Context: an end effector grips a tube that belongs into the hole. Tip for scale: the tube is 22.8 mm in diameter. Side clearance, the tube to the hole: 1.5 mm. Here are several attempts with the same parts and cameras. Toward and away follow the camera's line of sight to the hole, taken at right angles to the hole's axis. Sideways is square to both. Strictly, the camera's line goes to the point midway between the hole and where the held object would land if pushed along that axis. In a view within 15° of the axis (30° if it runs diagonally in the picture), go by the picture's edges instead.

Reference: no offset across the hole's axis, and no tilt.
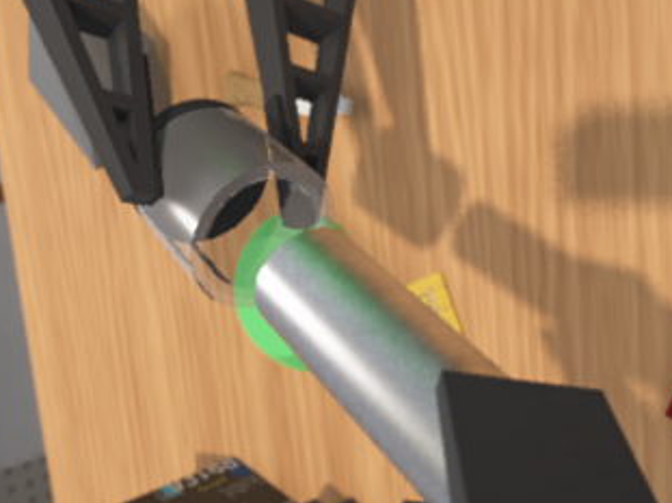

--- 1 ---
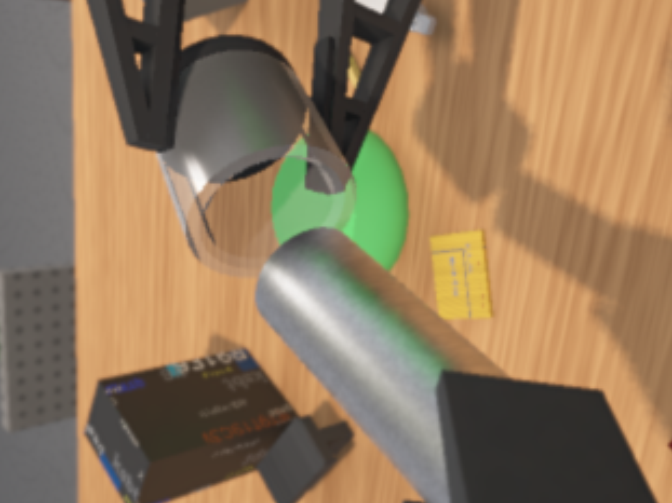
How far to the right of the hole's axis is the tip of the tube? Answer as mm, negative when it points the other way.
0.8

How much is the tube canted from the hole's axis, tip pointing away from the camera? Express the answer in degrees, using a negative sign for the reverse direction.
9

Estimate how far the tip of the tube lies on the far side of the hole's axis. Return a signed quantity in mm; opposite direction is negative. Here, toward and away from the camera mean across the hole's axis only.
8.6
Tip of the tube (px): (307,279)
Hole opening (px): (274,216)
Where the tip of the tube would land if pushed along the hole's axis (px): (290,241)

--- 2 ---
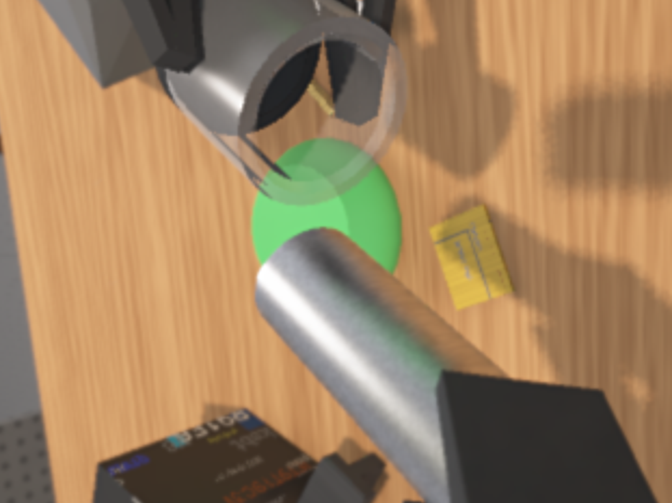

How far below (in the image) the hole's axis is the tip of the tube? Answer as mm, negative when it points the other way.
23.5

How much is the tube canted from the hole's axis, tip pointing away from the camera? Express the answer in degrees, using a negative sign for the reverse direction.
2

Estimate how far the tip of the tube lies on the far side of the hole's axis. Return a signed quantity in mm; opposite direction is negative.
20.7
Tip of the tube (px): (307,279)
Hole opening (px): (327,118)
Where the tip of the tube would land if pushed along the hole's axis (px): (298,269)

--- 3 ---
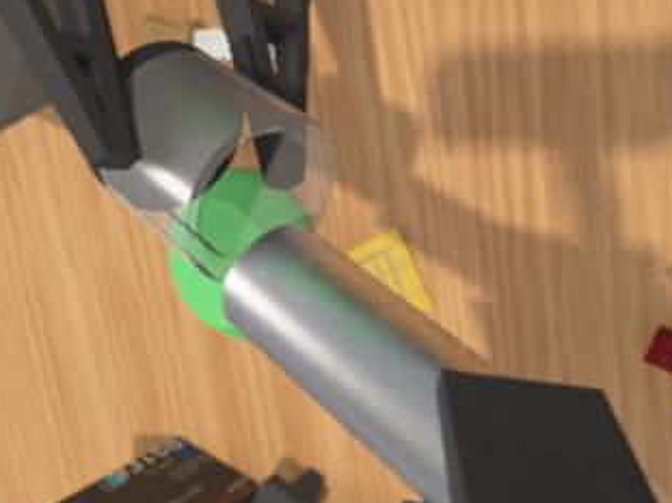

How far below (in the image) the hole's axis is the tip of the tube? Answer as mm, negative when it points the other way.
9.9

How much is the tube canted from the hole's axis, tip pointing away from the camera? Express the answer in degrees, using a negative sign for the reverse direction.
0

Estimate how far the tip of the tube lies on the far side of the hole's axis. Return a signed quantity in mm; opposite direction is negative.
7.3
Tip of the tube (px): (273,278)
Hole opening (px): (265,202)
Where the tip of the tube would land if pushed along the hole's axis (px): (252,261)

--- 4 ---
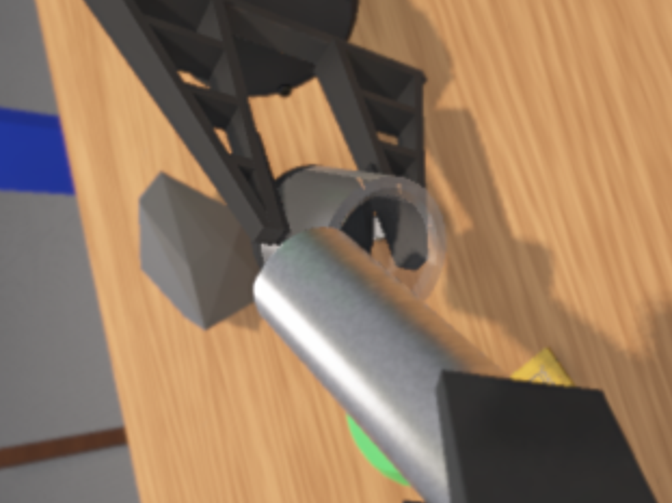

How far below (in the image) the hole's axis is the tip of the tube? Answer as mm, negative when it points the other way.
10.4

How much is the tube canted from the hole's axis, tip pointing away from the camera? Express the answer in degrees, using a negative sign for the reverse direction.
-11

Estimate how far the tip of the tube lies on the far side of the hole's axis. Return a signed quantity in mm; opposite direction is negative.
-23.9
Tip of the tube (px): (307,279)
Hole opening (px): (387,253)
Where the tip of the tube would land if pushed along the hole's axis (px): (282,269)

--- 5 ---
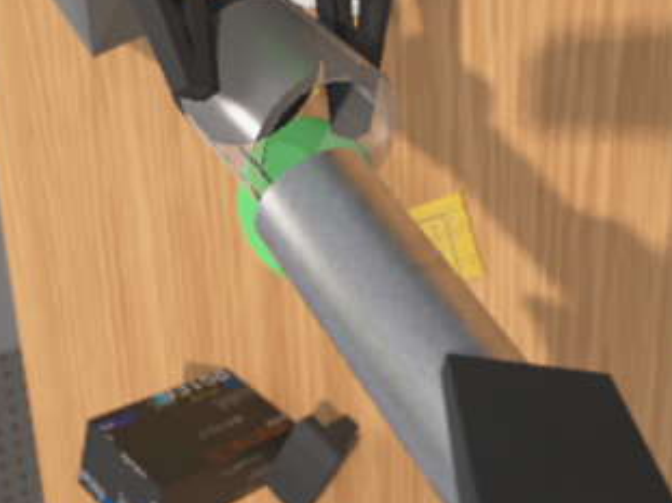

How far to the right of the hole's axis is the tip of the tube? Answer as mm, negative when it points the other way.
-8.5

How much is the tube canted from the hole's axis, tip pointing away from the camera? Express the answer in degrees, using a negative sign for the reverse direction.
-8

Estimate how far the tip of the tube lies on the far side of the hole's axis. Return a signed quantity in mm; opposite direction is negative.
-8.7
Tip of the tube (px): (312,198)
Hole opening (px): (327,147)
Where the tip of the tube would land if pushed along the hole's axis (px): (272,156)

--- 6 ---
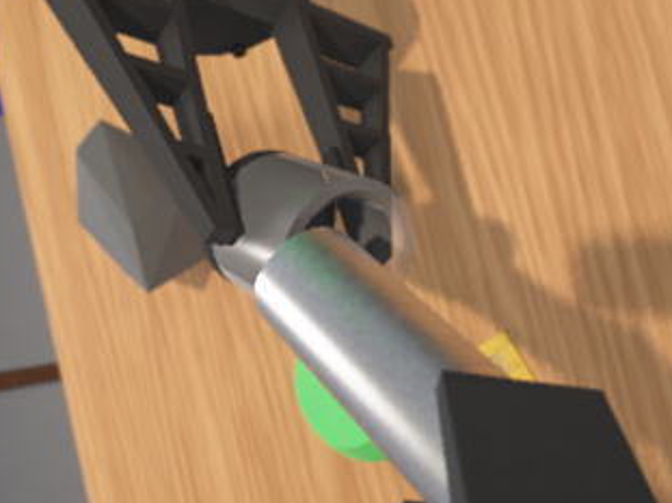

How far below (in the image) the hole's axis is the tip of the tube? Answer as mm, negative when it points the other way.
7.2

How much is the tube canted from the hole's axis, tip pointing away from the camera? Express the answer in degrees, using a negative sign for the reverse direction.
-7

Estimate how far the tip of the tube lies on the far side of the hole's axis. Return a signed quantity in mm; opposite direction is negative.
-10.3
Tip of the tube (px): (307,279)
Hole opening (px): (350,260)
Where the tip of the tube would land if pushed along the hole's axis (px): (298,274)

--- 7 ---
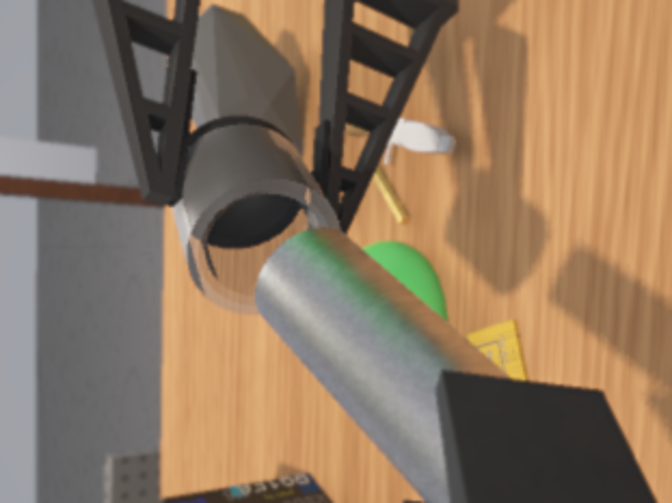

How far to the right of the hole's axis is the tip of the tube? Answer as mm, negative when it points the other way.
5.2

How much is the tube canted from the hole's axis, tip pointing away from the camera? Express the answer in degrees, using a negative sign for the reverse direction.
-8

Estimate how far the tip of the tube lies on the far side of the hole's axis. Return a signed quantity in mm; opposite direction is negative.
-3.3
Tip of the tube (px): (307,279)
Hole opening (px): (266,250)
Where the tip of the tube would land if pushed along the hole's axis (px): (283,229)
